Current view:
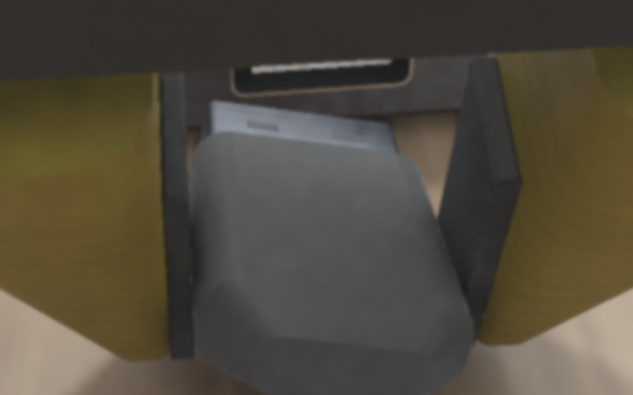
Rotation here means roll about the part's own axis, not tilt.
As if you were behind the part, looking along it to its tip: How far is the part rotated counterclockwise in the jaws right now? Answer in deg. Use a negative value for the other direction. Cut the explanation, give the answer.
-11.1
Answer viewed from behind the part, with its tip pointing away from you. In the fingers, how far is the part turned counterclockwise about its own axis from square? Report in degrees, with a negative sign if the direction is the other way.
-11.1
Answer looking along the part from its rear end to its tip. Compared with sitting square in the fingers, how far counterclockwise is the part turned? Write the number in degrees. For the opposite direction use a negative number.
-11.1
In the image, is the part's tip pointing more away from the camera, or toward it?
Away
